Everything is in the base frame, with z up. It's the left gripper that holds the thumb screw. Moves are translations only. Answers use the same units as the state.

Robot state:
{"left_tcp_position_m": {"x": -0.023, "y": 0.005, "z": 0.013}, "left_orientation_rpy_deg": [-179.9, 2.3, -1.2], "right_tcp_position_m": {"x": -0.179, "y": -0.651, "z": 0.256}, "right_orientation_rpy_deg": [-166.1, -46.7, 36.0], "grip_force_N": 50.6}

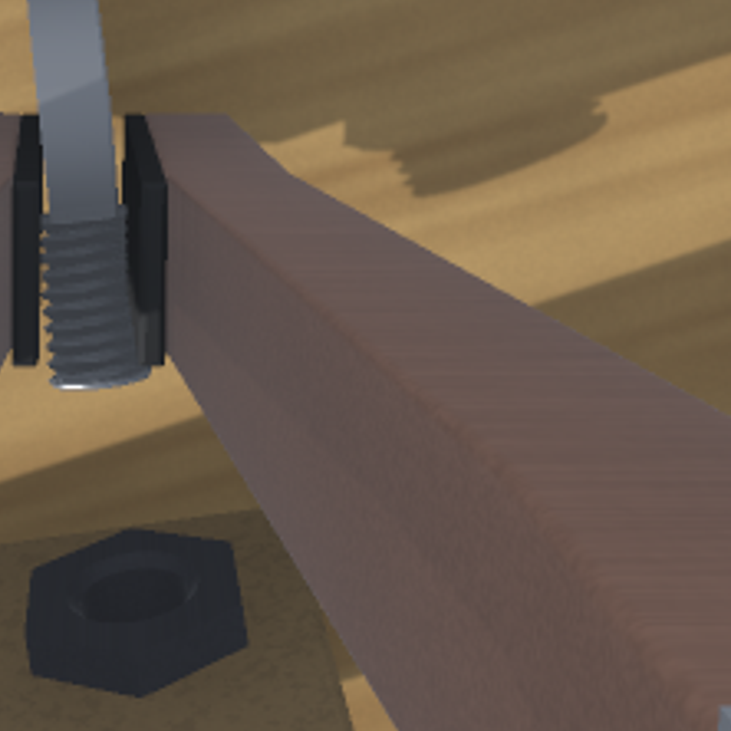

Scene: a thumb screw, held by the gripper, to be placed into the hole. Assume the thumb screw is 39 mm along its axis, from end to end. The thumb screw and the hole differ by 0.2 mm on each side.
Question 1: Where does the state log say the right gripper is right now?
{"x": -0.179, "y": -0.651, "z": 0.256}
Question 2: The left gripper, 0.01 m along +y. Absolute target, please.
{"x": -0.023, "y": 0.015, "z": 0.013}
